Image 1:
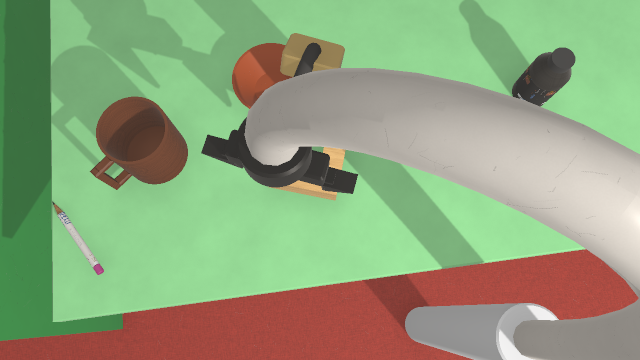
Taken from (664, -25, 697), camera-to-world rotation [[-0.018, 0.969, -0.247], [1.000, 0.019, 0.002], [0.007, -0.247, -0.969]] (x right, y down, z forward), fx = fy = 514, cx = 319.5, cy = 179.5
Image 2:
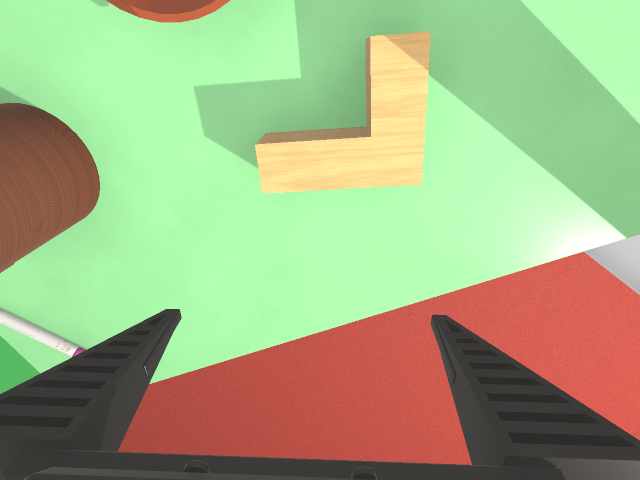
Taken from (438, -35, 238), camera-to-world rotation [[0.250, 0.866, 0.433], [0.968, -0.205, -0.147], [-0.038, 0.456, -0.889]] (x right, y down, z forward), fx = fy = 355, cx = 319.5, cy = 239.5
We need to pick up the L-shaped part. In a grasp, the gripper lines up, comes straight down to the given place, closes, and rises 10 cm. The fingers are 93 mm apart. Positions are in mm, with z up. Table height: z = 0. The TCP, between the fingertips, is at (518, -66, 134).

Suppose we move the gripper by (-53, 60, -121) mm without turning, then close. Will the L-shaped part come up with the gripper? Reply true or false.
true

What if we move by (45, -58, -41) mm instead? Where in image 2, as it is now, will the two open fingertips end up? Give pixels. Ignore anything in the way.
(148, 347) and (315, 351)
